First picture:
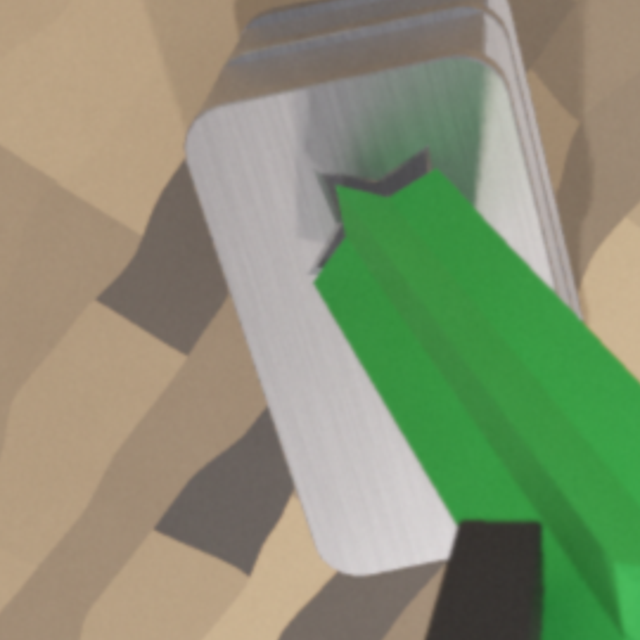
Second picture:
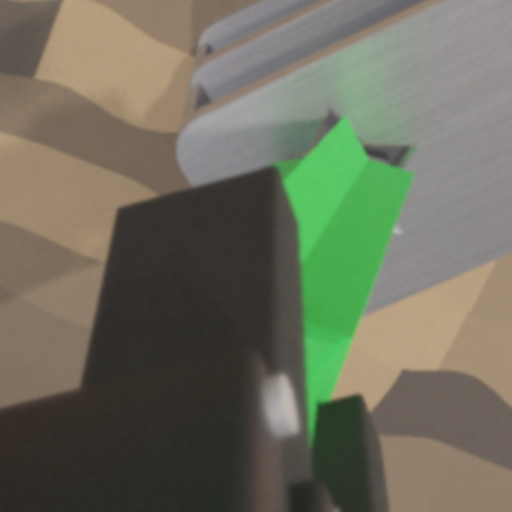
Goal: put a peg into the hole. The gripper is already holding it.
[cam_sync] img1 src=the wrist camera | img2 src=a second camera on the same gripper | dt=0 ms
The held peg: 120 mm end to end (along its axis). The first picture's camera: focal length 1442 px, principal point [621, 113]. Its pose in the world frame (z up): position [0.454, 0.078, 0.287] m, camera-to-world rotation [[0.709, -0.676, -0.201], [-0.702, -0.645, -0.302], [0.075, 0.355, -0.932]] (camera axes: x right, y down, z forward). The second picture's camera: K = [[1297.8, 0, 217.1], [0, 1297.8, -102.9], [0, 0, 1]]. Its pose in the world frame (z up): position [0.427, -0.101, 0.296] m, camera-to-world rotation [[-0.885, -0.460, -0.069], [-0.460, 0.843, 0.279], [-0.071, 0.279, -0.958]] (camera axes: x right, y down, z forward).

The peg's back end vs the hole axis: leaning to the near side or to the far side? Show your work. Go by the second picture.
Tip at [343, 189]
50 mm back along its center line: [309, 241]
If it were straight, that would be at [350, 333]
The difference has a component of 82.8 px to the near side
At about 5.11 px/mm, that's 82.8 / 5.11 = 16.2 mm
Its back end leans asin(16.2 / 50) = 19° that way, so its tip points to the far side
=> near side
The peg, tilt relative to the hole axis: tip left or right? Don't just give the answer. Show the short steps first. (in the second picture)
Tip at [343, 189]
50 mm back along its center line: [309, 241]
If it were straight, that would be at [350, 333]
The difference has a component of 36.0 px left
At about 5.84 px/mm, that's 36.0 / 5.84 = 6.2 mm
Its back end leans asin(6.2 / 50) = 7° that way, so its tip points right
=> right
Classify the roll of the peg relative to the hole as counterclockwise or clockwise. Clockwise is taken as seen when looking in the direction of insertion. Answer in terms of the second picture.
clockwise
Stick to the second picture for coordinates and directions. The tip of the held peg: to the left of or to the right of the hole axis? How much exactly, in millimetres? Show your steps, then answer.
Tip at [343, 189], hole at [342, 180]
Gap along the axis ≈ 4.3 mm
Pushed straight in, it lands at [343, 179]
Its miss has a component of 0.4 px right
Scale that way ≈ 4.73 px/mm
Offset = 0.4 / 4.73 = 0.1 mm
=> 0.1 mm right
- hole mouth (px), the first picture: [390, 228]
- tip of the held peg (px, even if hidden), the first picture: [390, 239]
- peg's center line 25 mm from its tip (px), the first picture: [432, 294]
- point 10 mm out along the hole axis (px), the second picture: [343, 204]
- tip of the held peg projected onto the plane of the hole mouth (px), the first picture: [391, 229]
